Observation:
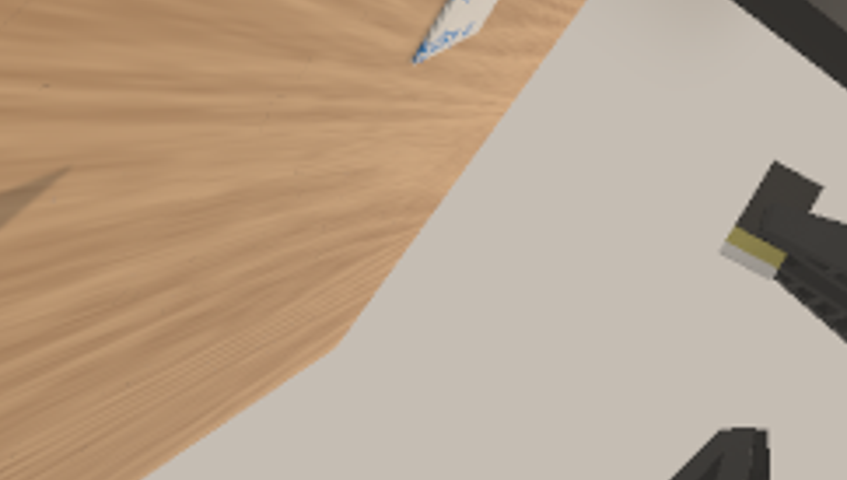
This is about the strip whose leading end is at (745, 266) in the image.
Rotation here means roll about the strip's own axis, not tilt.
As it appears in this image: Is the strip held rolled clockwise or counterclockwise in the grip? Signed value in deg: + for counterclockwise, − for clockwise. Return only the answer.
25
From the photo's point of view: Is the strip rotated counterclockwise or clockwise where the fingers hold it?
Counterclockwise
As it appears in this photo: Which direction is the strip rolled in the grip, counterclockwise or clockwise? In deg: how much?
25° counterclockwise
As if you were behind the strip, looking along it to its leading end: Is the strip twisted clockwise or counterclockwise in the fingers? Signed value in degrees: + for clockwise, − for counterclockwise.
25
